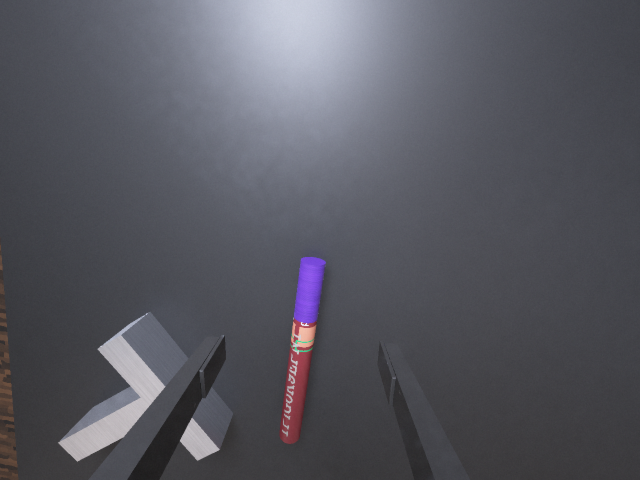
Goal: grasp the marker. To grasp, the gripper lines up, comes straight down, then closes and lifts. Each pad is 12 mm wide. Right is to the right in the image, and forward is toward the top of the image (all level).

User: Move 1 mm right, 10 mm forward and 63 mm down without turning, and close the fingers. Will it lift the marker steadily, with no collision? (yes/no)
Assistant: yes
